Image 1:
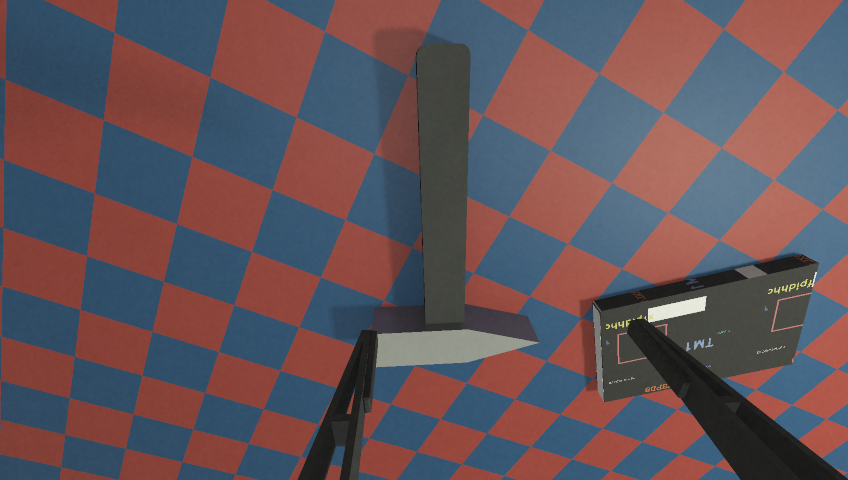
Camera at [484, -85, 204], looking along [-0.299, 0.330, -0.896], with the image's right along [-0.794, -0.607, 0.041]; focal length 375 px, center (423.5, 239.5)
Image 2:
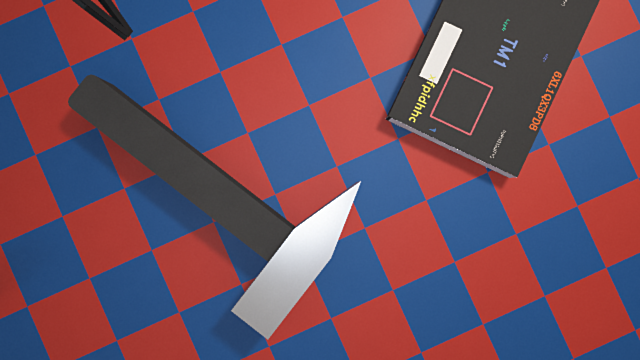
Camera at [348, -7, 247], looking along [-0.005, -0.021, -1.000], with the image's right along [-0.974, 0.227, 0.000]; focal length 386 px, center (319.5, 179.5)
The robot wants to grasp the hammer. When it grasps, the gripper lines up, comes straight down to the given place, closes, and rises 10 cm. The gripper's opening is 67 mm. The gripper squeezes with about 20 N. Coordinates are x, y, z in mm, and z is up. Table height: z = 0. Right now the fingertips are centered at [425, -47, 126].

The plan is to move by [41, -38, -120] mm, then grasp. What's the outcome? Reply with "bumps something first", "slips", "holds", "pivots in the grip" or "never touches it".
pivots in the grip

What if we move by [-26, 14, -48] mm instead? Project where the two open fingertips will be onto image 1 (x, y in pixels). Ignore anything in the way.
[418, 308] and [579, 302]

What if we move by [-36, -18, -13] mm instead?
[510, 321] and [722, 313]
